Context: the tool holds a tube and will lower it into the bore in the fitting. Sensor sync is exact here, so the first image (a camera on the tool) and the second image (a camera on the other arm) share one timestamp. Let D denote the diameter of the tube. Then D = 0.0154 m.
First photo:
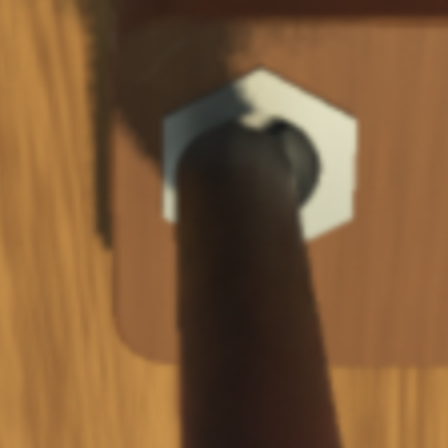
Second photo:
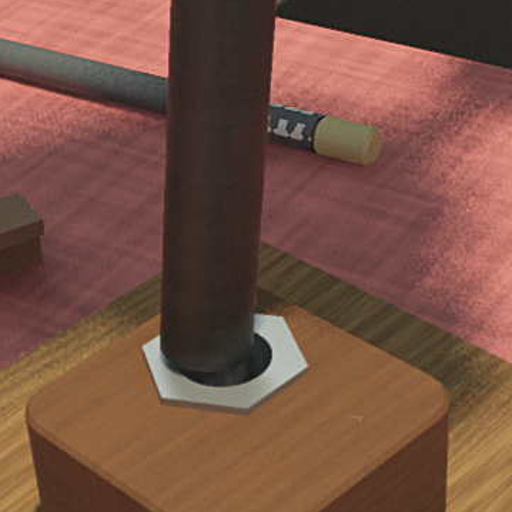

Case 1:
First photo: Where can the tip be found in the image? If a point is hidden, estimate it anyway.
x=233, y=179

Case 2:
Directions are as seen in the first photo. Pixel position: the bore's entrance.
x=258, y=169

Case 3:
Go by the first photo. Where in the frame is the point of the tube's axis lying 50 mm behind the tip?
x=250, y=341

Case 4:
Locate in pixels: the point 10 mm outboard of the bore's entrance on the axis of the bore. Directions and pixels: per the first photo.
x=259, y=206

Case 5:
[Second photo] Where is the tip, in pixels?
x=205, y=345

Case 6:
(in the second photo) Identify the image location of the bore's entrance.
x=223, y=356

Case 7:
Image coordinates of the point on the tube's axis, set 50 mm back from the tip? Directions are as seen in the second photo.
x=220, y=65

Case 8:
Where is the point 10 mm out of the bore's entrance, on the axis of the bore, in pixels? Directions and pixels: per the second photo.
x=219, y=307

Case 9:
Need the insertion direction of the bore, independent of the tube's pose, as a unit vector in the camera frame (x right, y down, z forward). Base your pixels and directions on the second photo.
[0.11, 0.80, 0.59]

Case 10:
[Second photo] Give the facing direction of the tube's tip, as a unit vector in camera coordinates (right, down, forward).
[0.00, 0.84, 0.54]

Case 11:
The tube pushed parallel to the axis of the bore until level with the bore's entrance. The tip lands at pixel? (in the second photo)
x=206, y=350

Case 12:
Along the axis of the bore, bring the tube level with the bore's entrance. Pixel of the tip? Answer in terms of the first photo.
x=233, y=175

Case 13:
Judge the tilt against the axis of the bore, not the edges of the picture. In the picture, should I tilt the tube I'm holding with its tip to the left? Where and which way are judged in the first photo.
No

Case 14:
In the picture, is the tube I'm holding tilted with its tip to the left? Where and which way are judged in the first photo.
Yes

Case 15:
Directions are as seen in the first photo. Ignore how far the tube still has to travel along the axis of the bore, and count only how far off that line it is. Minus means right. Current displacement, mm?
3 mm

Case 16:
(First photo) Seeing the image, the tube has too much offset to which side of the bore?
The left

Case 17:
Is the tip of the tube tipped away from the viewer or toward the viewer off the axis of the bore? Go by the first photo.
Away

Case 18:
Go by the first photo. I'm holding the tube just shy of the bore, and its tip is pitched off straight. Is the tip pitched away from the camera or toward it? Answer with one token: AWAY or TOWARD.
AWAY

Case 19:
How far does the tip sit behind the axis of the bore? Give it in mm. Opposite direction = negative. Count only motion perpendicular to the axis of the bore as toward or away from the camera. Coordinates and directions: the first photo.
1

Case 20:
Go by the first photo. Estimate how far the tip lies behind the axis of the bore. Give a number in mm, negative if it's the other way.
1

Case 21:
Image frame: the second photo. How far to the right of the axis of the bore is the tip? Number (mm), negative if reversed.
-3

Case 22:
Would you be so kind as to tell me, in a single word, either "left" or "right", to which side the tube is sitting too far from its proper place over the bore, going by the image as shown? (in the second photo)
left

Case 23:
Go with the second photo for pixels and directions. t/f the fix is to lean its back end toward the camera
true
